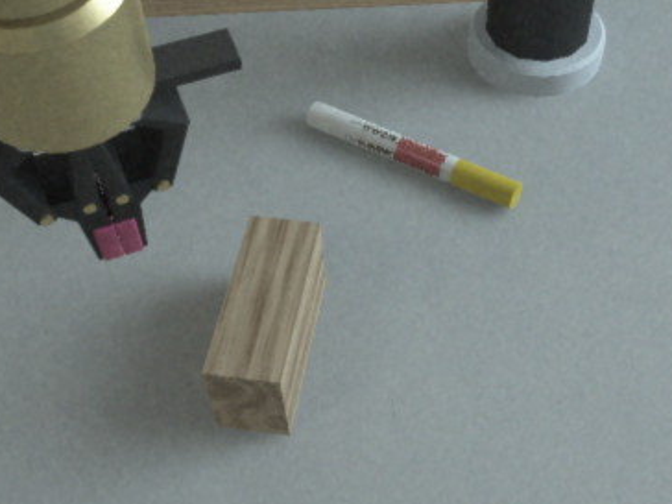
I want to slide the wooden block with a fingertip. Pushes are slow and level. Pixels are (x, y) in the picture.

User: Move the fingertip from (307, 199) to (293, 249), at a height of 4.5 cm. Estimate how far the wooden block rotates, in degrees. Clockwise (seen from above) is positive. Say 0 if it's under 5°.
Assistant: 0
